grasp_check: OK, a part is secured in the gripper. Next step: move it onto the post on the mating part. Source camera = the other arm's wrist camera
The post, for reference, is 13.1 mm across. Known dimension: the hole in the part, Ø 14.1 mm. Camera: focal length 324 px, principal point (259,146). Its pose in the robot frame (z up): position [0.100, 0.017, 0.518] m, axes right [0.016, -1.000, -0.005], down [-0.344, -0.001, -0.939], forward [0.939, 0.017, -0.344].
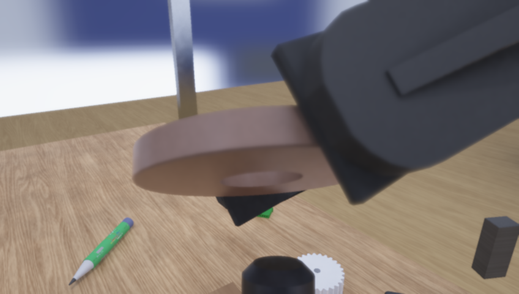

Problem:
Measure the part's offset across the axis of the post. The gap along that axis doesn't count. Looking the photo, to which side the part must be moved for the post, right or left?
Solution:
Right
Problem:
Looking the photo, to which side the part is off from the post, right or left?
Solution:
Left
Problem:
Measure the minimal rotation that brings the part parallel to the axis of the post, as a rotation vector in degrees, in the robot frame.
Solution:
[4, -12, -2]
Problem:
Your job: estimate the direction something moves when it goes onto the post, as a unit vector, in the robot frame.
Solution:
[-0.40, 0.01, -0.92]
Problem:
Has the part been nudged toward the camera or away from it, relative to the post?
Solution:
Toward it
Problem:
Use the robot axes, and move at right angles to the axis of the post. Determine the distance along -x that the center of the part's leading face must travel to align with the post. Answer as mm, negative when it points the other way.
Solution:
-4
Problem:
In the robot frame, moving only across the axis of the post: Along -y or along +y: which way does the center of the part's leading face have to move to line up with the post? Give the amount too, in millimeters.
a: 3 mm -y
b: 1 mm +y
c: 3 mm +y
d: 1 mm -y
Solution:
a
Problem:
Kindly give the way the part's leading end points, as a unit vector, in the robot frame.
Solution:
[-0.58, -0.08, -0.81]
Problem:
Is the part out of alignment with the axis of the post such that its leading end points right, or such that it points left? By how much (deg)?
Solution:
5° right
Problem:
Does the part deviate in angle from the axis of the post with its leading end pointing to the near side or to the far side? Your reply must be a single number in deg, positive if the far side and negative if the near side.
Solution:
-12
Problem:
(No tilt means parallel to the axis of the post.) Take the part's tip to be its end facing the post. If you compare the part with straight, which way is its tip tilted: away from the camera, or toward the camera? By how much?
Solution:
Toward the camera, 12 degrees
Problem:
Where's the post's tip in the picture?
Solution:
(278,262)
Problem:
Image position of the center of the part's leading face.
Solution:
(261,179)
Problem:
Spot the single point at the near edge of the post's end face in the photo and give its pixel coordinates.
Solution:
(278,270)
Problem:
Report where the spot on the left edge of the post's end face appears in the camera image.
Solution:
(253,262)
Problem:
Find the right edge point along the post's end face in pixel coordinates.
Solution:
(303,263)
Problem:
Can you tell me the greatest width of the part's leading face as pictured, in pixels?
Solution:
258
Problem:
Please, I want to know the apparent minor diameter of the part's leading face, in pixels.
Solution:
46
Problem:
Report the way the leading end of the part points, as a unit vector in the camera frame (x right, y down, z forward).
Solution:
[0.07, 0.96, -0.27]
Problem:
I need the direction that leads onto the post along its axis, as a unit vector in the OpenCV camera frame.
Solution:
[-0.01, 1.00, -0.06]
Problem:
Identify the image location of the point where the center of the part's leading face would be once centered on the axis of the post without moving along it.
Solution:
(278,179)
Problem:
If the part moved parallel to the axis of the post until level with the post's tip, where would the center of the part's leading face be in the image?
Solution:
(260,270)
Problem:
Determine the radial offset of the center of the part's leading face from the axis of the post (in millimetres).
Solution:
5
